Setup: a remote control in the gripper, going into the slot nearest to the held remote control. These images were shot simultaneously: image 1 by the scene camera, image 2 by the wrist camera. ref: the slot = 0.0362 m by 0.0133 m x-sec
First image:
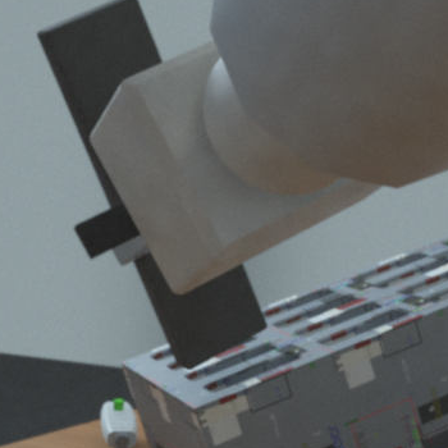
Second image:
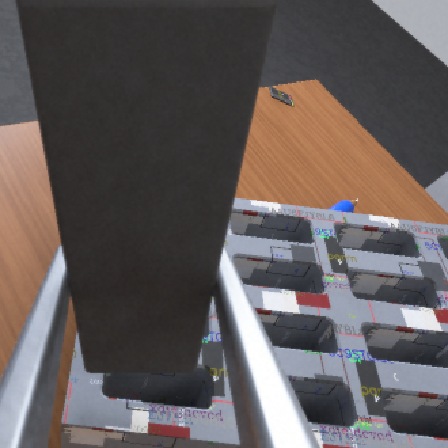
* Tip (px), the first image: x=223, y=346
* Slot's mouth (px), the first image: x=253, y=371
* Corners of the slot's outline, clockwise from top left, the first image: x=203, y=386, x=290, y=351, x=302, y=356, x=214, y=392
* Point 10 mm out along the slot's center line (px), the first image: x=245, y=346
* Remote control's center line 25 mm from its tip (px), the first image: x=198, y=286
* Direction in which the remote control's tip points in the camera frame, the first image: [0.32, 0.89, 0.33]
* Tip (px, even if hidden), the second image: x=140, y=354
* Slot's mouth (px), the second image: x=157, y=381
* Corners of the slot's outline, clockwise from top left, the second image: x=105, y=355, x=211, y=368, x=212, y=409, x=100, y=395
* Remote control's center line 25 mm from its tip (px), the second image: x=141, y=319
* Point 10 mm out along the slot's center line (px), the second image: x=162, y=367
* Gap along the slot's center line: 12.4 mm
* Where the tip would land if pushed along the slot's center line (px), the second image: x=136, y=371
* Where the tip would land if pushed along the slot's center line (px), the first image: x=233, y=377
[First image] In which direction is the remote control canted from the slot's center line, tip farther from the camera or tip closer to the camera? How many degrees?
6 deg farther
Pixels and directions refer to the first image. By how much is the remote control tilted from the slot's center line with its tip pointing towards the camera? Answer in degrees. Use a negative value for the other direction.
-6
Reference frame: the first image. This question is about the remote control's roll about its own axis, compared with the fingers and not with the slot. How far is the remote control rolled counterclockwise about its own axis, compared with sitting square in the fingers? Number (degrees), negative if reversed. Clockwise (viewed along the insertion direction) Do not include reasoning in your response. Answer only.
0
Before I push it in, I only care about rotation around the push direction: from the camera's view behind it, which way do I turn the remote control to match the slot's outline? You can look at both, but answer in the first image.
Clockwise
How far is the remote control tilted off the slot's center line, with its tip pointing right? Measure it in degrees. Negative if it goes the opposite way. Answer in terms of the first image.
4
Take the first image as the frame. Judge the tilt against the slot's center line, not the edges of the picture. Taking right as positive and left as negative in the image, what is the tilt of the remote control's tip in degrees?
4°
